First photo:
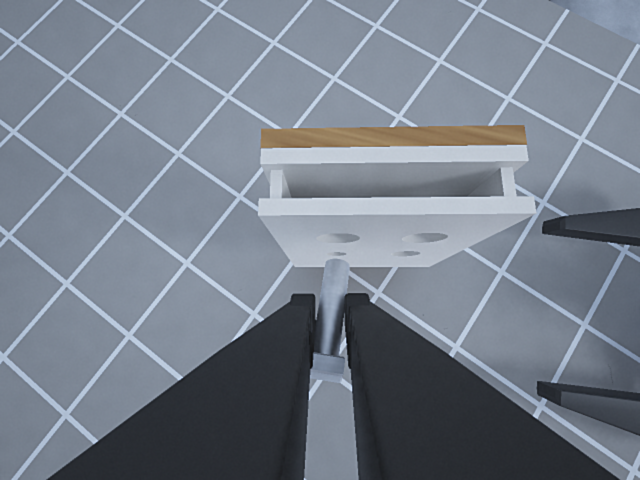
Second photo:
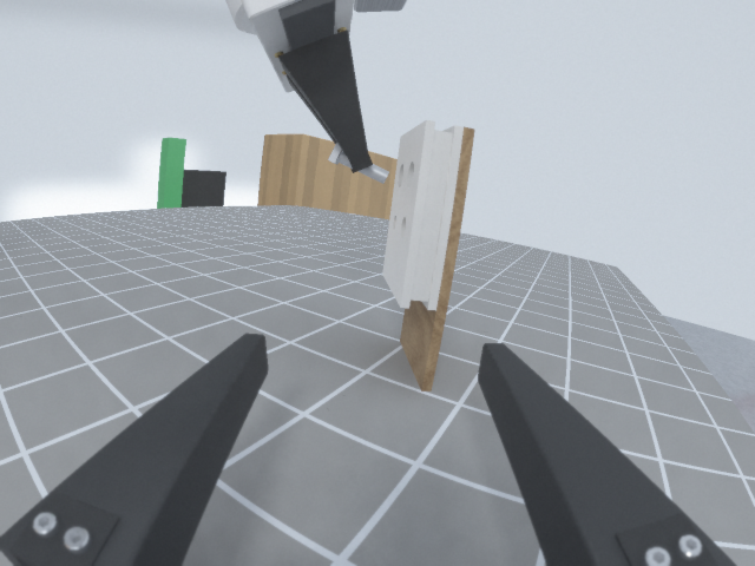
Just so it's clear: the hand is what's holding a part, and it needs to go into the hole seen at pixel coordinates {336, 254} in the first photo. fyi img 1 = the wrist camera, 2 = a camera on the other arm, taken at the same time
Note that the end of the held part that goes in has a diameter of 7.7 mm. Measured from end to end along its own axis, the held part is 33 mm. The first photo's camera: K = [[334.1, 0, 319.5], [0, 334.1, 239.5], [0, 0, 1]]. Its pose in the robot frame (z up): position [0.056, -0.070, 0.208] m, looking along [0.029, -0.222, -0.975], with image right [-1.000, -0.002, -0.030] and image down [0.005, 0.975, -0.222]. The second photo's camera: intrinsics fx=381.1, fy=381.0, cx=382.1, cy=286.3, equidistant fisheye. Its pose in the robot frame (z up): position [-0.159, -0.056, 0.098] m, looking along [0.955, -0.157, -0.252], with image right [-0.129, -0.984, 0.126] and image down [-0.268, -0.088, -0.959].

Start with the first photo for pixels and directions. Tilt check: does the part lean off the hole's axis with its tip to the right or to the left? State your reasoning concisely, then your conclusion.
Tip at [337, 264]
30 mm back along its center line: [323, 363]
If it were straight, that would be at [338, 366]
The difference has a component of 14.2 px to the left
At about 3.59 px/mm, that's 14.2 / 3.59 = 4.0 mm
Its rear end leans asin(4.0 / 30) = 8° that way, so its tip points to the right
=> Right

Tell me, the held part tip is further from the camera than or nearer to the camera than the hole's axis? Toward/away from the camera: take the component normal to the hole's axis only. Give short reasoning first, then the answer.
The first photo: tip at [337, 264], hole at [336, 254]
The second photo: tip at [386, 177], hole at [394, 222]
Let g be the gap along the axis, d the offset away from the first photo's camera, and s the offset to the right in the first photo
s ≈ 0.3 mm
In the first photo it looks 3.3 mm out along the axis: 0.98 g + 0.18 d = 3.3
In the second photo it looks -24.3 mm across the axis (down is positive): 1.0 d + 0.06 s = -24.3
Solving: g = 7.8 mm, d = -24.3 mm
=> Nearer

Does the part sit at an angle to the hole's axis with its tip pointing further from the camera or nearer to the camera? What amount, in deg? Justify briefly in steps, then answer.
If it were straight, the part would be seen about 81° from end-on
It's seen about 62° from end-on
Its rear end leans 81 - 62 = 19° nearer to the camera, so its tip points further from the camera
=> Further, 19°
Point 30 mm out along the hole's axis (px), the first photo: [337, 334]
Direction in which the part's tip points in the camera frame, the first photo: [0.15, -0.84, 0.53]
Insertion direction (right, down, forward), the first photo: [0.00, -0.97, 0.22]
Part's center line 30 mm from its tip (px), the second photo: [338, 154]
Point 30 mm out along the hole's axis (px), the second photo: [341, 216]
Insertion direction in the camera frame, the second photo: [0.98, 0.09, 0.16]
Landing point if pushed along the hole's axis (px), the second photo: [400, 179]
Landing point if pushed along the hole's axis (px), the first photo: [337, 240]
